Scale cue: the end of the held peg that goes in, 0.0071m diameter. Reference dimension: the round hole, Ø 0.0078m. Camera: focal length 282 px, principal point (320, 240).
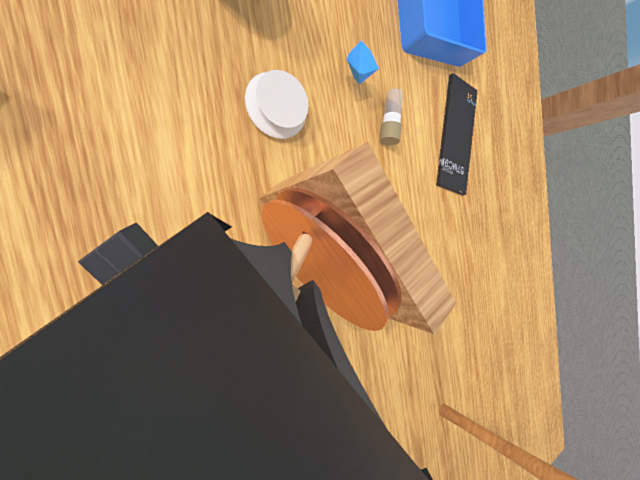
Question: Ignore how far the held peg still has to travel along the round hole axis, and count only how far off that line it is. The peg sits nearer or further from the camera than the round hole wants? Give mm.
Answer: Nearer, 5.6 mm.
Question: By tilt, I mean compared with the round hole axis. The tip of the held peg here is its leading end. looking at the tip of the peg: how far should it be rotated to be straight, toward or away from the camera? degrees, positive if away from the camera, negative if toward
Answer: -20.8°
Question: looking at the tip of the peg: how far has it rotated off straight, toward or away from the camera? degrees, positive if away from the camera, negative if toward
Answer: +20.8°
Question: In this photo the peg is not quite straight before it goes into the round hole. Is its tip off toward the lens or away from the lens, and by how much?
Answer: Away from the lens, 20.8°
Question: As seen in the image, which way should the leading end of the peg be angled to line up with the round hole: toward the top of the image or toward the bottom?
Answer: bottom
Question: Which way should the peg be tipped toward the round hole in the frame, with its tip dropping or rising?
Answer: dropping
